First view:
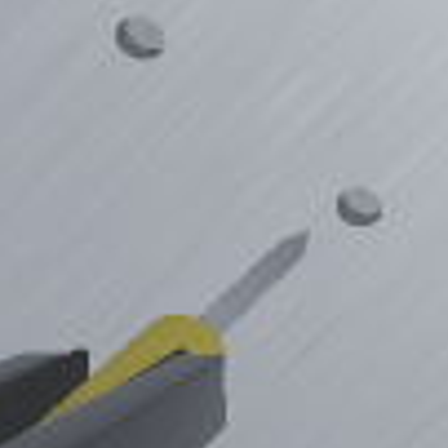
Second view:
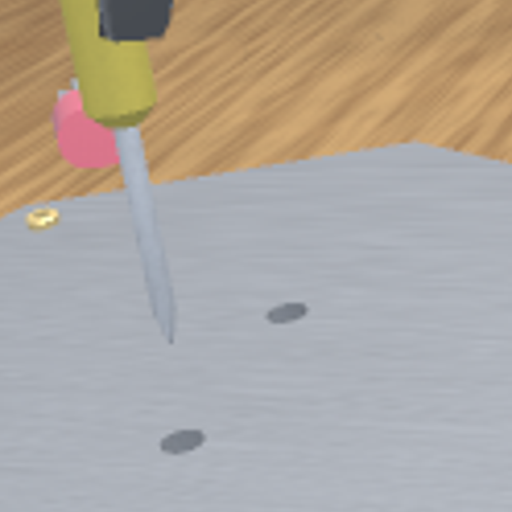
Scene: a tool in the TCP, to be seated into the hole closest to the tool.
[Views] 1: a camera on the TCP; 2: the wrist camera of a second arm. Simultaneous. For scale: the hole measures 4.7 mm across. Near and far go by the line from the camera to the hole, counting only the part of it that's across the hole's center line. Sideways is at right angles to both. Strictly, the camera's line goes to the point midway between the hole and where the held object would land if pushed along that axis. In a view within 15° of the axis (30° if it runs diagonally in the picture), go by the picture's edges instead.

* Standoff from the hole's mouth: 9.9 mm
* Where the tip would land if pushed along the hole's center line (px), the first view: [333, 191]
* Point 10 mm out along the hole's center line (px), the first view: [335, 250]
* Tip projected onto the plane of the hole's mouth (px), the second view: [191, 425]
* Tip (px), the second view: [171, 343]

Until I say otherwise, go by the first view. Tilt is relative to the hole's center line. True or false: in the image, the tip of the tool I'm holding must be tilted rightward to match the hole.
False

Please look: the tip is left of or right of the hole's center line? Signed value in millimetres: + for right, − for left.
-3.1

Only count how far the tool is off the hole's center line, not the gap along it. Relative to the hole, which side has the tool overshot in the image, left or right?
Left
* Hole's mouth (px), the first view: [359, 207]
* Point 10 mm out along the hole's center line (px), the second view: [161, 358]
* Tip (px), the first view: [307, 233]
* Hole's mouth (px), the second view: [182, 441]
